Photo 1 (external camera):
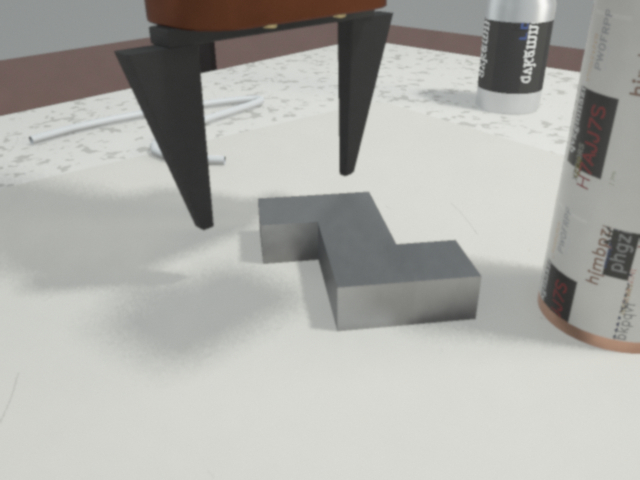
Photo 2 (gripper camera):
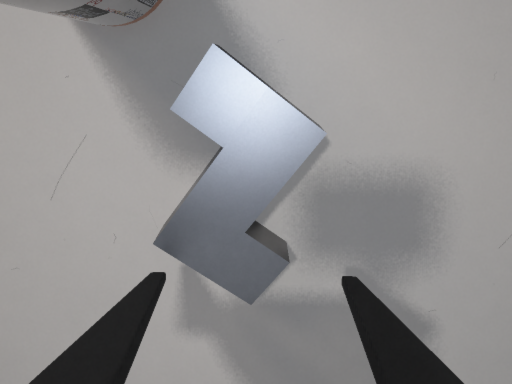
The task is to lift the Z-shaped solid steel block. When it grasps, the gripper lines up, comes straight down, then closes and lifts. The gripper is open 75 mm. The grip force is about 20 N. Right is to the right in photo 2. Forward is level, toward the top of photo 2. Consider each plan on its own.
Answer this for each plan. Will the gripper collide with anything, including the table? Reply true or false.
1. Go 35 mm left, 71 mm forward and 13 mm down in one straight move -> true
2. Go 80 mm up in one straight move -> false
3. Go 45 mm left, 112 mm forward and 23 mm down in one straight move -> true
